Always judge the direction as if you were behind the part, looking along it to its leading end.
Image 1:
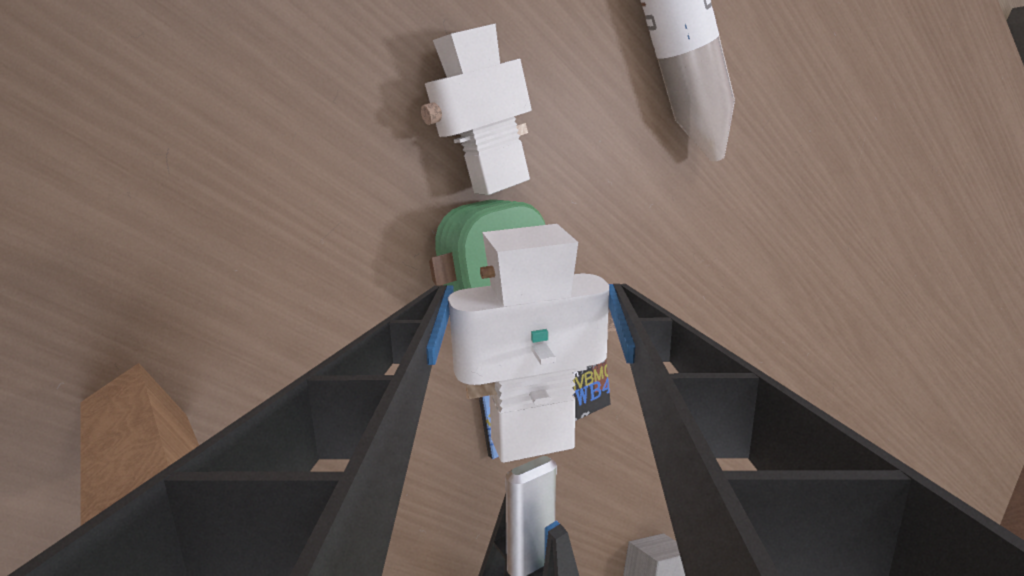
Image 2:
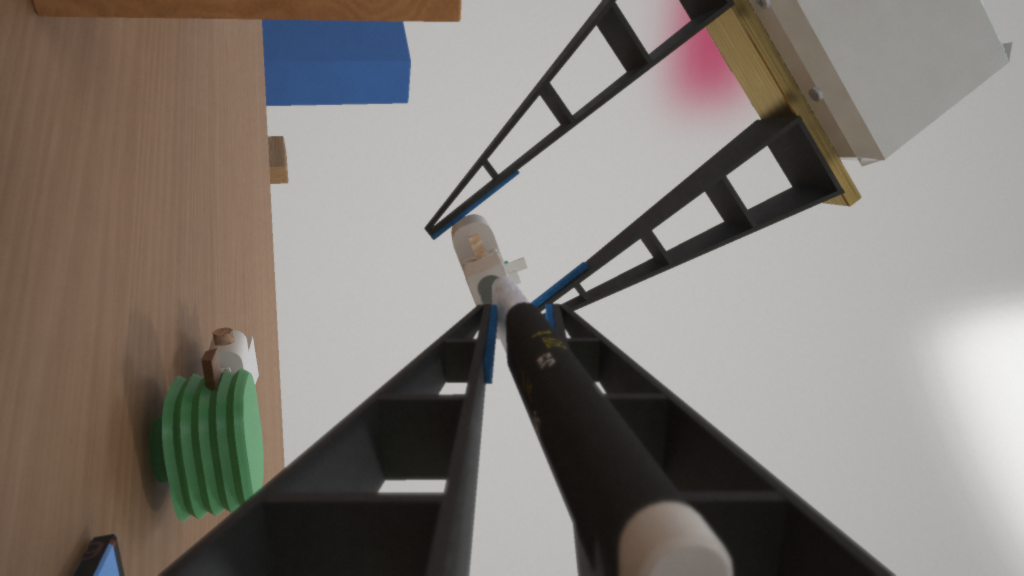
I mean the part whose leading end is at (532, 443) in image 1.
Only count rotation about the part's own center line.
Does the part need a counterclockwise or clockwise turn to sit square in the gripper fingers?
Clockwise
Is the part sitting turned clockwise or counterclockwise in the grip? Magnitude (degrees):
17° counterclockwise
